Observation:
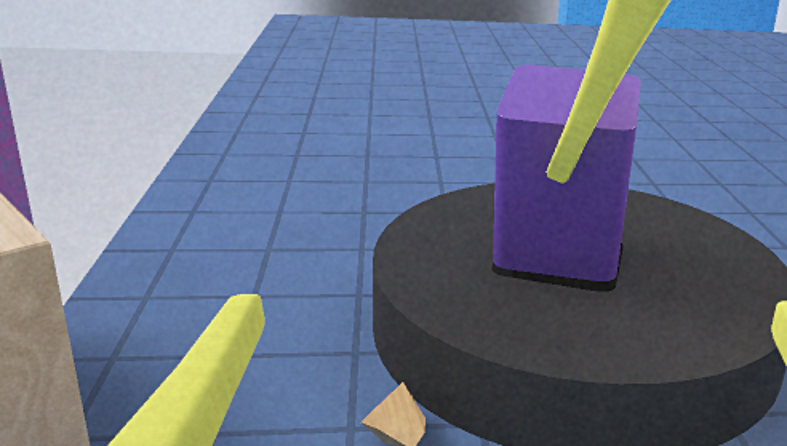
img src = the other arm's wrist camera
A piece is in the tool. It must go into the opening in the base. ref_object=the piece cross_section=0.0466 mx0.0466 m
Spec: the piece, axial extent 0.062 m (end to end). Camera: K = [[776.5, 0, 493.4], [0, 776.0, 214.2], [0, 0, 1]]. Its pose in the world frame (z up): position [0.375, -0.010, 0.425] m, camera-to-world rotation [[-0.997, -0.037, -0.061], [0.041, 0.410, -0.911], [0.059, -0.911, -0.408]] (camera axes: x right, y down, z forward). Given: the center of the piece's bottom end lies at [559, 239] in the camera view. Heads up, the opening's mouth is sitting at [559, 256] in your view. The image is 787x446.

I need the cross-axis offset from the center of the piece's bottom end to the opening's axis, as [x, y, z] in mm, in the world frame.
[-0.9, -1.2, 0.0]
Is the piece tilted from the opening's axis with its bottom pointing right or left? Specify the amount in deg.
Right, 1°
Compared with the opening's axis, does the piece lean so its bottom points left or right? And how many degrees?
Right, 1°
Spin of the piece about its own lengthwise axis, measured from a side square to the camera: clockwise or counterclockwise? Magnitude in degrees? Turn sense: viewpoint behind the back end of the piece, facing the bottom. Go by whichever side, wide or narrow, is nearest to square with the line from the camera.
Clockwise, 4°
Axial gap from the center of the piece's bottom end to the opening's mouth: 0.78 cm
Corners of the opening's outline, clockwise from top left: [513, 223], [624, 240], [614, 294], [487, 273]
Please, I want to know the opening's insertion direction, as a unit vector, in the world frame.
[0.00, 0.00, -1.00]
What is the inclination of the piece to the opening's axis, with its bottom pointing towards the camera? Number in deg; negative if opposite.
-10
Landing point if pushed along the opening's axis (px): [558, 257]
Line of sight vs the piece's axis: 55°
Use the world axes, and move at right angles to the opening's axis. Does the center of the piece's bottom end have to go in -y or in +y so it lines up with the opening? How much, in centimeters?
-y, 0.12 cm
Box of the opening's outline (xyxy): [487, 223, 624, 294]
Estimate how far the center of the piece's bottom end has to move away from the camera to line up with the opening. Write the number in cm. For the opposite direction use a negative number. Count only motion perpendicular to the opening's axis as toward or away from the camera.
0.13
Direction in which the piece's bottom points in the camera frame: [-0.02, 0.83, 0.55]
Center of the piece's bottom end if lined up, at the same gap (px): [561, 238]
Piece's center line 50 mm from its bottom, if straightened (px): [572, 117]
